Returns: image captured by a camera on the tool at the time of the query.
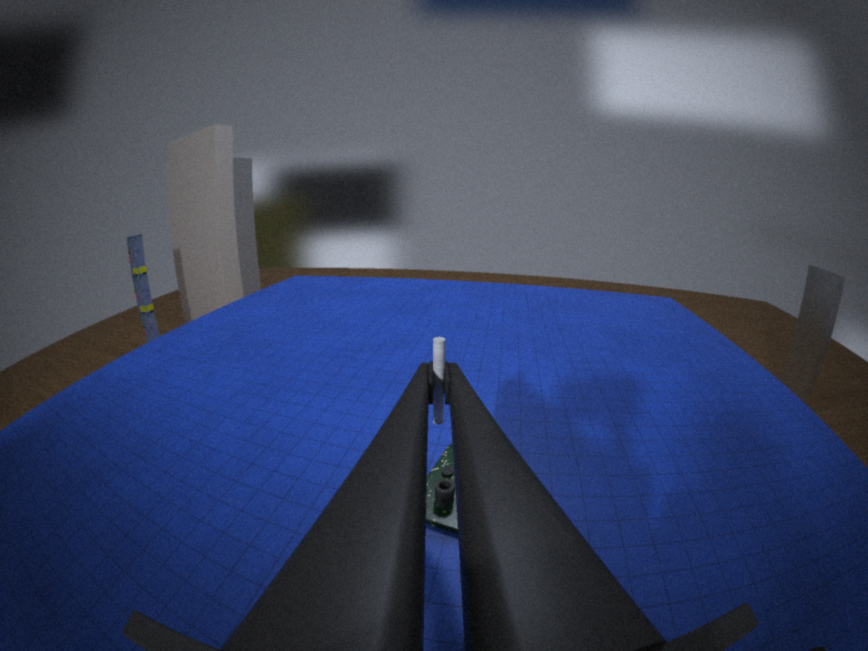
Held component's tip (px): (438, 421)
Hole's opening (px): (444, 485)
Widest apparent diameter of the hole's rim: 13 px
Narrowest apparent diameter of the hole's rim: 9 px
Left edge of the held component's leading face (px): (432, 421)
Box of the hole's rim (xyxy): [438, 481, 451, 489]
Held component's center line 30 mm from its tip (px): (439, 356)
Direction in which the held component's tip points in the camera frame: [0.00, 0.94, 0.35]
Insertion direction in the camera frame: [0.00, 0.94, 0.35]
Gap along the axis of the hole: 35 mm
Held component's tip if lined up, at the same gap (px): (446, 426)
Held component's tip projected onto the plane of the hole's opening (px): (437, 480)
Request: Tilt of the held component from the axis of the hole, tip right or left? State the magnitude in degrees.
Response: 0 deg
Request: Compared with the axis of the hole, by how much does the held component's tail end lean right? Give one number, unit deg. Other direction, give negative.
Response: 0
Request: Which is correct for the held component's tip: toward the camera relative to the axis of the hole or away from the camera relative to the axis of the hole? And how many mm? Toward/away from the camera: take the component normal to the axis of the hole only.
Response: Away, 3 mm
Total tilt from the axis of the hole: 0 deg
